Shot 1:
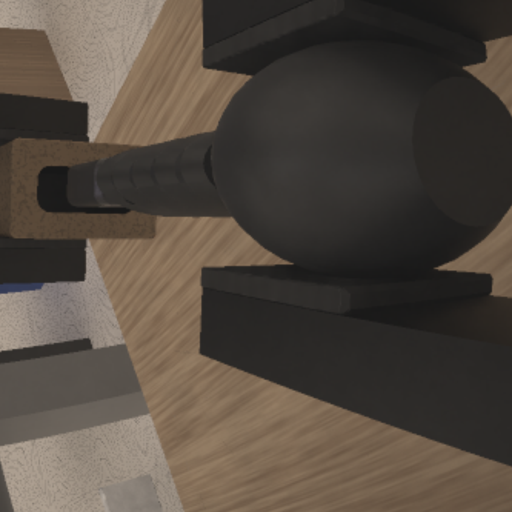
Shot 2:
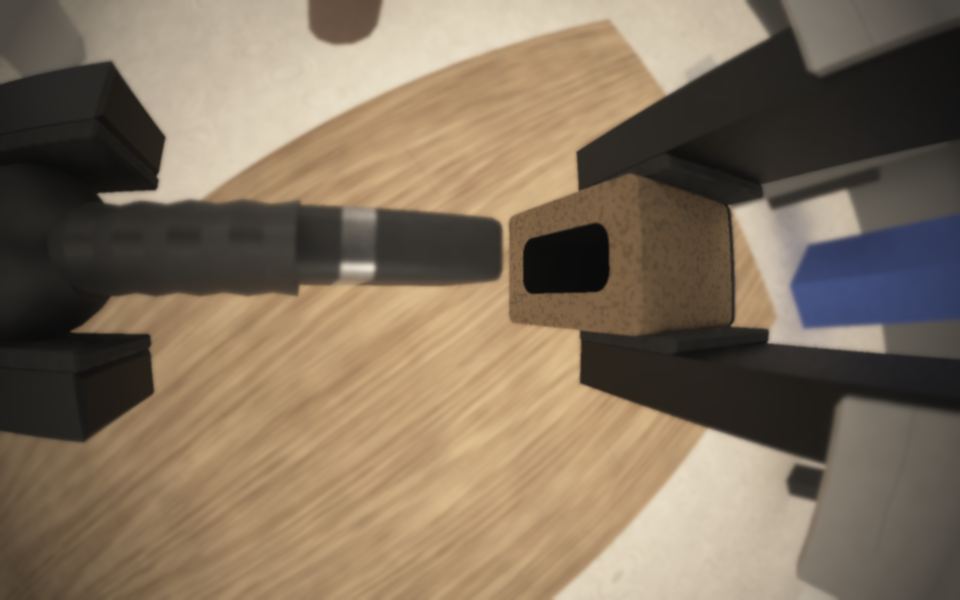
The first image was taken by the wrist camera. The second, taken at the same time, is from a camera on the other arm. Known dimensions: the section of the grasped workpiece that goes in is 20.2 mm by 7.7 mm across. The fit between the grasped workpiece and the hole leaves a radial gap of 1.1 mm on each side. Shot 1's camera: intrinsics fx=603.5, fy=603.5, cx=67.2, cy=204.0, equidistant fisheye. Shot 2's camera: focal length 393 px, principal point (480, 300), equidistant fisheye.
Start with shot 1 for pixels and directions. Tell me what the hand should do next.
It's lined up and straight, so slide it straight in.
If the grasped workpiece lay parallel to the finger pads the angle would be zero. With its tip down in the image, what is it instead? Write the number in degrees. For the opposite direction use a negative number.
0
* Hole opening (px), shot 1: (87, 190)
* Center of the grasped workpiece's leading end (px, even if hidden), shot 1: (116, 187)
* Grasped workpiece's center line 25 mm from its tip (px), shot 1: (181, 180)
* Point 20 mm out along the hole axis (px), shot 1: (126, 186)
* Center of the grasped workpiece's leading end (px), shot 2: (469, 256)
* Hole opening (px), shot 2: (559, 261)
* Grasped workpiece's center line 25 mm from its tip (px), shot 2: (280, 250)
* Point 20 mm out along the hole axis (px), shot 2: (436, 255)
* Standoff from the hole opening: 15 mm
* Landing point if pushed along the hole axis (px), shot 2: (559, 261)
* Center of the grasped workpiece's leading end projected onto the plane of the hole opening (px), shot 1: (87, 190)
